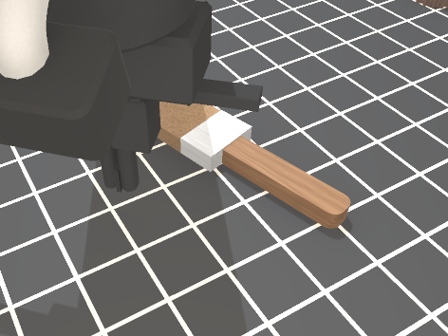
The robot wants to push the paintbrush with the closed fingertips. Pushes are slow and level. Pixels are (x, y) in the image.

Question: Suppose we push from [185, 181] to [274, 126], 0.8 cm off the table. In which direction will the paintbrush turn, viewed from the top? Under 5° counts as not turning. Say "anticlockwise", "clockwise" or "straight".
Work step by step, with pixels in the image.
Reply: In the image, it goes mostly right.
The center of mass is at [224, 145].
The push's line passes below the center of mass.
Pushing right, below the center of mass, turns it counterclockwise.
Answer: anticlockwise
